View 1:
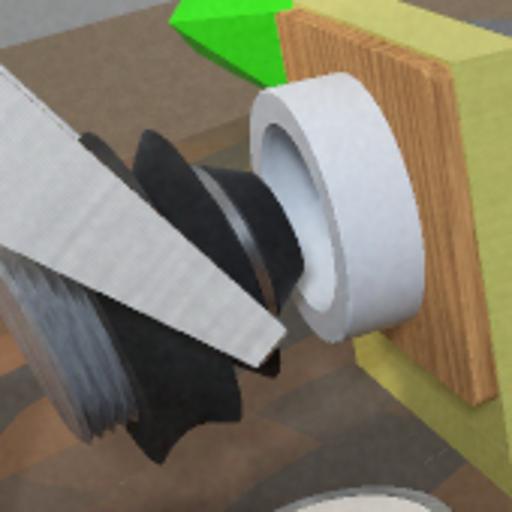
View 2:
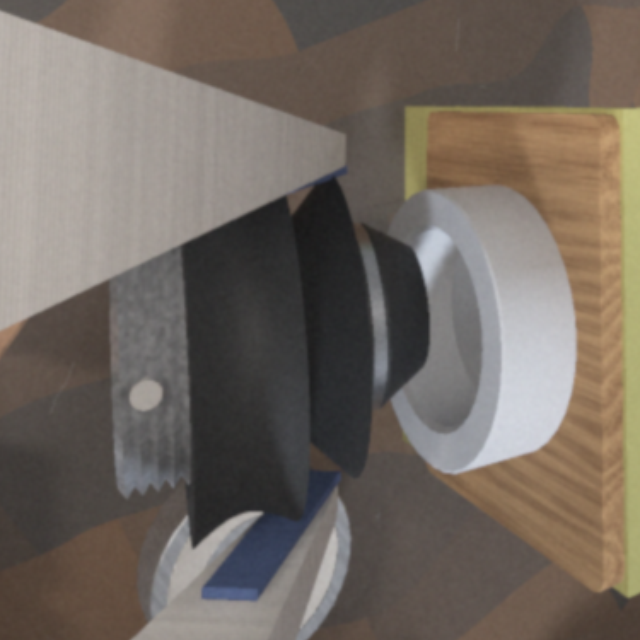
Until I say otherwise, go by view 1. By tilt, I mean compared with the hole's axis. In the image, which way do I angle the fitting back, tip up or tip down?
Tip down
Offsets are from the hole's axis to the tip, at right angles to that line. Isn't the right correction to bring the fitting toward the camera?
Yes
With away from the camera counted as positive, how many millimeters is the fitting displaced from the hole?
4.1 mm
